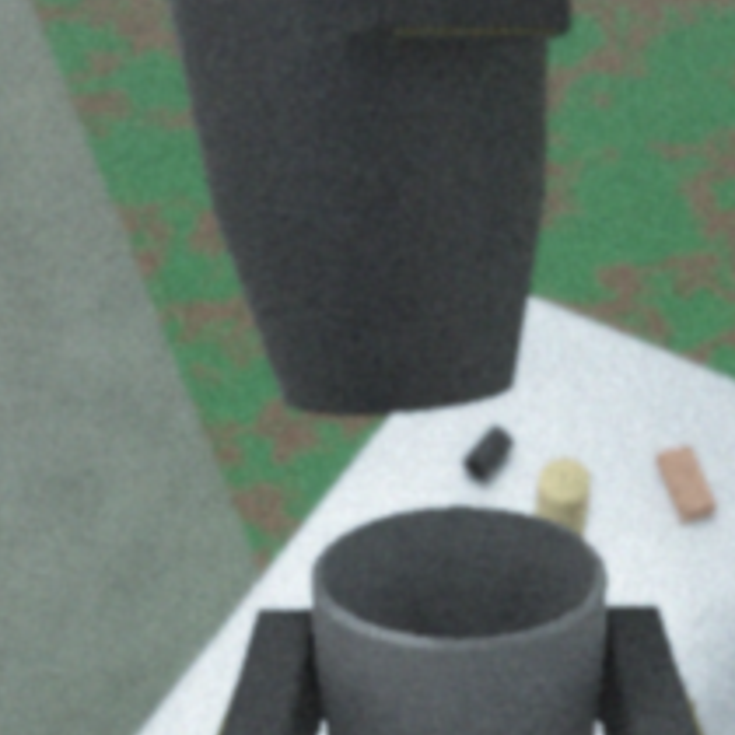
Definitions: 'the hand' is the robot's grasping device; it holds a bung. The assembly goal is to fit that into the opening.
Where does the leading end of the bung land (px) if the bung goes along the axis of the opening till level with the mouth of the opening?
(408, 579)

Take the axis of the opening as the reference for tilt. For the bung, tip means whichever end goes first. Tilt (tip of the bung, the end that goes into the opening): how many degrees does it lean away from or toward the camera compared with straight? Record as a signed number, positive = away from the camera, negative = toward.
-8°

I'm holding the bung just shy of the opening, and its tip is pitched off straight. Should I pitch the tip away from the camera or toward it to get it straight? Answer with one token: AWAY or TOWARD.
AWAY

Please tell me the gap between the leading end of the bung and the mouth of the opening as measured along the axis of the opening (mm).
22.5 mm

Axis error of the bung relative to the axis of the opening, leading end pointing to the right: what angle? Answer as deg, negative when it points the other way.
+3

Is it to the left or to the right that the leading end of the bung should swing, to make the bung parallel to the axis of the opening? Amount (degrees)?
left, 3°

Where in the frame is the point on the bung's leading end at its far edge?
(403, 370)

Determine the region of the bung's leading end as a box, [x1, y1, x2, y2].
[283, 369, 514, 416]

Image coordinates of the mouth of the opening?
(459, 566)

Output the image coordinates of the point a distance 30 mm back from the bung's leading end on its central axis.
(368, 61)

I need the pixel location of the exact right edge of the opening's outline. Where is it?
(595, 563)

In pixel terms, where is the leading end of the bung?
(400, 390)

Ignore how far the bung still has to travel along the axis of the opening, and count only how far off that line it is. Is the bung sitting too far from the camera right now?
No

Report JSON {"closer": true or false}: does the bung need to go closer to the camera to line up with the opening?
{"closer": false}
